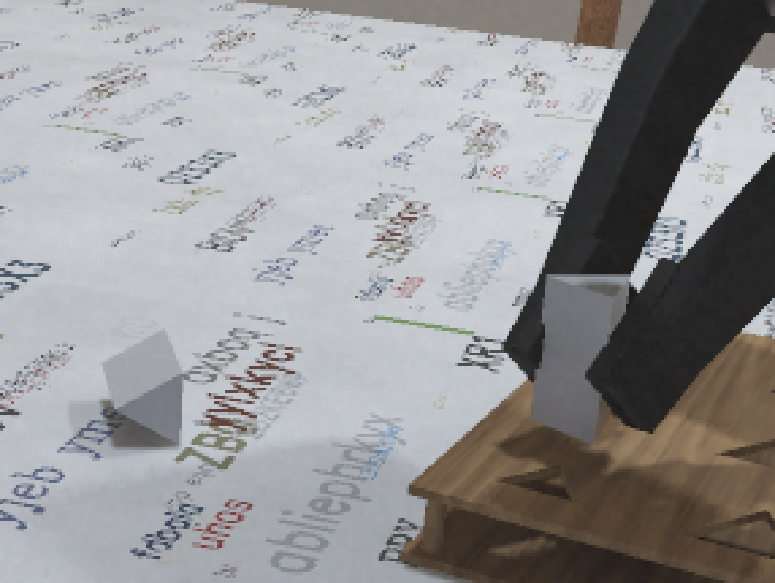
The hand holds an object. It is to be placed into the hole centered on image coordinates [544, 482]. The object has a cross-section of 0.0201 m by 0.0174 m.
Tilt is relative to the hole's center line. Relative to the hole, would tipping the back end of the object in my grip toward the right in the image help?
Yes
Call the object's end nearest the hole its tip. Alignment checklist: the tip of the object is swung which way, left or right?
right
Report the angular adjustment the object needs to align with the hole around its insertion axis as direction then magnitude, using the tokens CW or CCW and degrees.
CCW 25
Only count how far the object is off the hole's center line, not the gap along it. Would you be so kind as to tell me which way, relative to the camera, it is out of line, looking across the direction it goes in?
Away from the camera
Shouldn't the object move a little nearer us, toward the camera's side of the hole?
Yes
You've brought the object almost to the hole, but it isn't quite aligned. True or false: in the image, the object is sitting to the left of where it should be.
False
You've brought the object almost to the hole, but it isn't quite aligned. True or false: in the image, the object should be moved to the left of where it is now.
True
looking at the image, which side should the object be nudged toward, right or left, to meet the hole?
left
